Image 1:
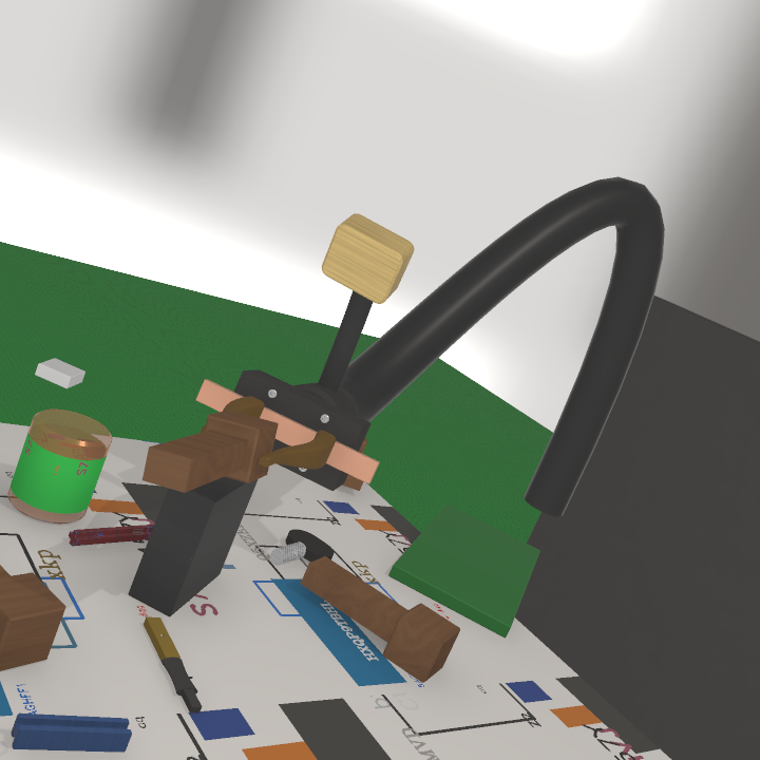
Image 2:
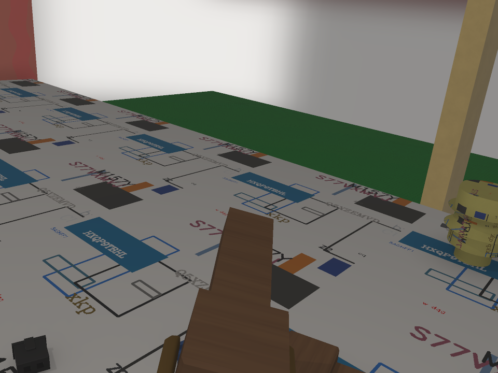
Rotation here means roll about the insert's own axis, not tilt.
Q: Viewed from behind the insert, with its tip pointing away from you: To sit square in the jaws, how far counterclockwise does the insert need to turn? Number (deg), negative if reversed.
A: 11.1
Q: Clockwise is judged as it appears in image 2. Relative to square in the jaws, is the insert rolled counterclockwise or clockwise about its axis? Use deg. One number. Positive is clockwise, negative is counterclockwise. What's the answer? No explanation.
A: 11.1
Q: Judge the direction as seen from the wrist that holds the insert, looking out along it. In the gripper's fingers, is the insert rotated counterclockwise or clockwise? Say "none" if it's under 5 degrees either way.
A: Clockwise
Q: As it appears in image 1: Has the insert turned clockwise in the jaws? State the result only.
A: No
